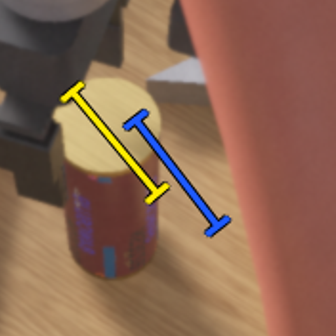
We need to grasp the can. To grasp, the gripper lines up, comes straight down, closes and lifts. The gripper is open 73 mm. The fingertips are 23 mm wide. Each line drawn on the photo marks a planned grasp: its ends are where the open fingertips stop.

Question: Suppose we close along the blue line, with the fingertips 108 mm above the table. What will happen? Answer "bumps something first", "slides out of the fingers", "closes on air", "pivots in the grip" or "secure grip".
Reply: bumps something first
